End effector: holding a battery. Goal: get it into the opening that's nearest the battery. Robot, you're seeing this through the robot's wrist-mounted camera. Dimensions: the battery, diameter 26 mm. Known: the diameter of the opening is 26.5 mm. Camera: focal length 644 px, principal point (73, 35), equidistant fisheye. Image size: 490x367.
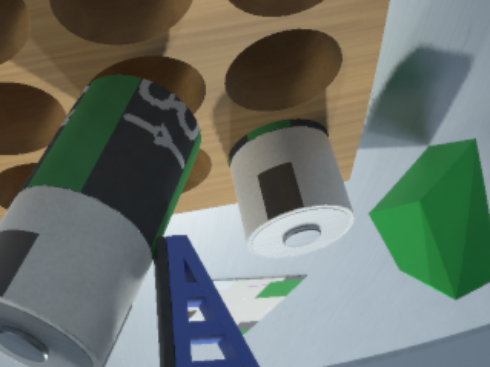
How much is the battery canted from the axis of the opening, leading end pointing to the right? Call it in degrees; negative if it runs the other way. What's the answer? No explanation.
26

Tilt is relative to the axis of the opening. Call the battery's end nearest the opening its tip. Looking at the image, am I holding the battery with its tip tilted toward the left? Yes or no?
No

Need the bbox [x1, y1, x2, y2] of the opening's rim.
[82, 56, 205, 134]

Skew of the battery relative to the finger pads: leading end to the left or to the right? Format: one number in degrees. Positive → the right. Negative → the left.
24

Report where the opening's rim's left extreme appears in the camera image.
(83, 107)

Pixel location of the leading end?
(138, 124)

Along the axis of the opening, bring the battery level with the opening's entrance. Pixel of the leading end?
(133, 87)

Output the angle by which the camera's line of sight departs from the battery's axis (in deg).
50°

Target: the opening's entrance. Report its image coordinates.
(144, 98)

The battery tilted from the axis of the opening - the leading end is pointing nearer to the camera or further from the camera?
Further

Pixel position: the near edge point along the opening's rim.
(139, 57)

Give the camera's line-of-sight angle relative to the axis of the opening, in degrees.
51°

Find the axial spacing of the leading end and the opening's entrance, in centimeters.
0.95 cm

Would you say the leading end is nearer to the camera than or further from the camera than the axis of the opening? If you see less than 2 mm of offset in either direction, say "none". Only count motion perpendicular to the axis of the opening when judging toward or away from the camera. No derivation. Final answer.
Nearer

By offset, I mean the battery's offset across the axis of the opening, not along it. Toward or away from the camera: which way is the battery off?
Toward the camera
